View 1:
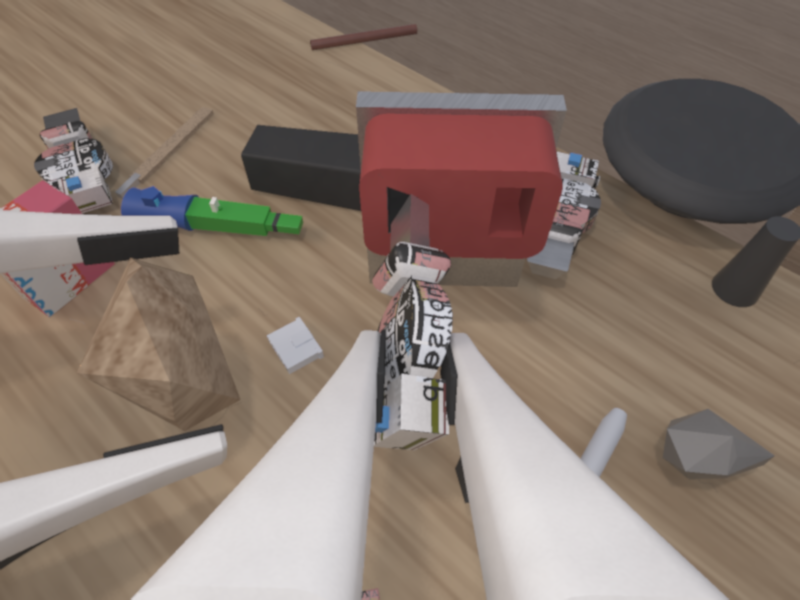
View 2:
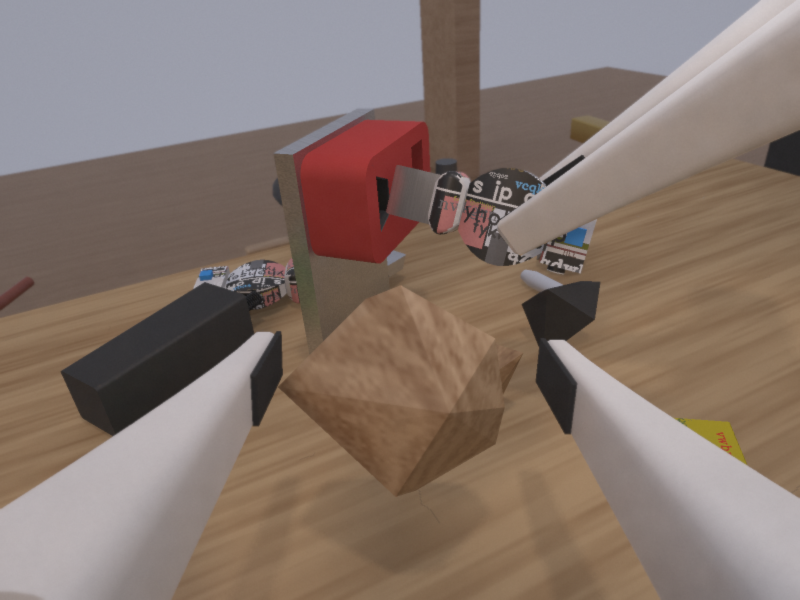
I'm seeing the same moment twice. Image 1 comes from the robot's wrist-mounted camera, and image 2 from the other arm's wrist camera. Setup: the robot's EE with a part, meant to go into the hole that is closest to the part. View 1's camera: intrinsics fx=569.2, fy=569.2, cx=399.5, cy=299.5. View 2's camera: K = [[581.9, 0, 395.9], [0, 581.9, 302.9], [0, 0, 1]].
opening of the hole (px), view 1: (402, 211)
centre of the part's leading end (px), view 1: (411, 211)
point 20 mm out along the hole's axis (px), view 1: (400, 255)
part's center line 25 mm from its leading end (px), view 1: (410, 275)
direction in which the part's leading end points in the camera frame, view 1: [0.02, -0.90, 0.43]
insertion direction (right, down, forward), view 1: [0.03, -0.82, 0.58]
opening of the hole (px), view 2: (384, 200)
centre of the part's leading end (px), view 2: (394, 189)
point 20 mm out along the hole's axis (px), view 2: (430, 204)
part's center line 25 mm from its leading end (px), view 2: (453, 203)
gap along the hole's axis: 3.4 mm
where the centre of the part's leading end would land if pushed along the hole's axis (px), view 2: (386, 188)
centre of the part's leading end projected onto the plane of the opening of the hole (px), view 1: (411, 204)
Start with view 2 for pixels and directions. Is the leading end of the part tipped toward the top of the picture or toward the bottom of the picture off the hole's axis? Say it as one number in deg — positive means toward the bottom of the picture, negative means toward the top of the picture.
-9
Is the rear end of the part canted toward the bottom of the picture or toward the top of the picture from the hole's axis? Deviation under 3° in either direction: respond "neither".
down
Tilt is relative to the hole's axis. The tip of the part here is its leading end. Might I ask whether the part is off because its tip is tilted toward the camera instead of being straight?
Yes
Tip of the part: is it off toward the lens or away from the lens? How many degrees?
Toward the lens, 4°
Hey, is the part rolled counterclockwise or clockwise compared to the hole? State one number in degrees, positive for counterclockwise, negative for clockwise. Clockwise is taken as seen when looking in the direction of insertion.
-21
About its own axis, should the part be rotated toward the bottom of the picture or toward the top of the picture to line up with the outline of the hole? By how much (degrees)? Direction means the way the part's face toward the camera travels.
21° down
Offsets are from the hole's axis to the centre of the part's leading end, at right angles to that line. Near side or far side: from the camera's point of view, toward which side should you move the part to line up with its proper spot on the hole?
Near side
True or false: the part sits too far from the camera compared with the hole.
True
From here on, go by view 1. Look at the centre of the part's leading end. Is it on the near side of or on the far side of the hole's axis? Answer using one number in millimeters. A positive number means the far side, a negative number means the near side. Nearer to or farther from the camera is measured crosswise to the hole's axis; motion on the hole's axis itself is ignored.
-3.8
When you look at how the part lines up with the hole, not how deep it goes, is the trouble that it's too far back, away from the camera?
No
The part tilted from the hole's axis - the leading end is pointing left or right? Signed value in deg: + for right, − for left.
-1
